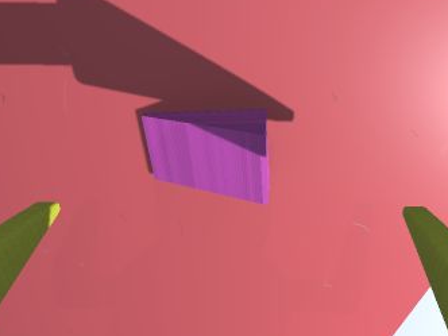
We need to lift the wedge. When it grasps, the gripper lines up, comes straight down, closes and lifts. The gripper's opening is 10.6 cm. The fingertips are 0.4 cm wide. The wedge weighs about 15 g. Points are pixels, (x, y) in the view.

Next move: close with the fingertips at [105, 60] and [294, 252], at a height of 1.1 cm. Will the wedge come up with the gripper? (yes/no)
no
